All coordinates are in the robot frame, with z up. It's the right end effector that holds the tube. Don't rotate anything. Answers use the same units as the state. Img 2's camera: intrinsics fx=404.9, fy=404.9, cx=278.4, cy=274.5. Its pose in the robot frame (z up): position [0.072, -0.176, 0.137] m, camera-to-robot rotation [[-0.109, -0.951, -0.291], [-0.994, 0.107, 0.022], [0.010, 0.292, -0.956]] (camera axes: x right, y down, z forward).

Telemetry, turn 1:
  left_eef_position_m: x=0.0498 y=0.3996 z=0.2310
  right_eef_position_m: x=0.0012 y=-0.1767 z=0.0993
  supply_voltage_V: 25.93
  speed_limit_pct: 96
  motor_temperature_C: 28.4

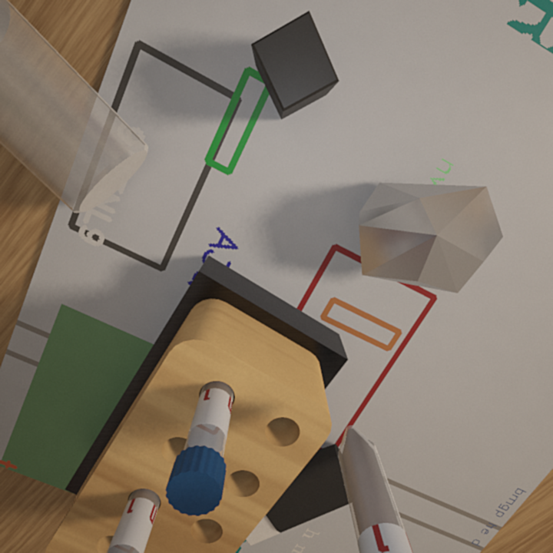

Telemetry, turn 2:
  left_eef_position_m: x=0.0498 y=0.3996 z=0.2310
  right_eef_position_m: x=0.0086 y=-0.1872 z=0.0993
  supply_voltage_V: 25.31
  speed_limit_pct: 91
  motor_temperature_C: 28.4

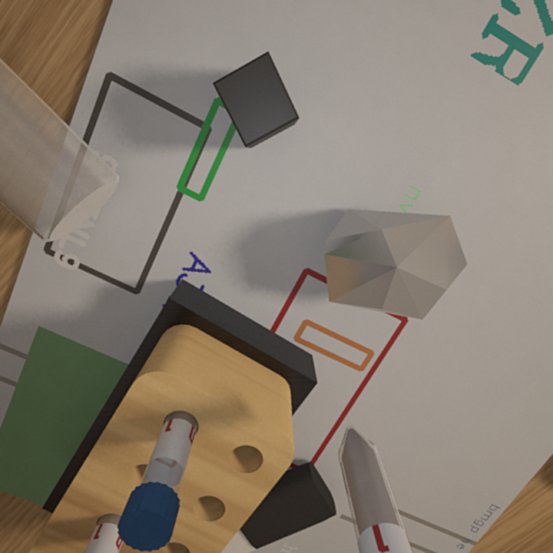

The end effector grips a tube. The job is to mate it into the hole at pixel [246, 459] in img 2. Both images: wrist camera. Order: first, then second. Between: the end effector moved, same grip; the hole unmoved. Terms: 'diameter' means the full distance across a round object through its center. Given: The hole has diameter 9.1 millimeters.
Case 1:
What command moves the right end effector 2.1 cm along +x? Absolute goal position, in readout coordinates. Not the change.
x=0.0296 y=-0.1872 z=0.0993
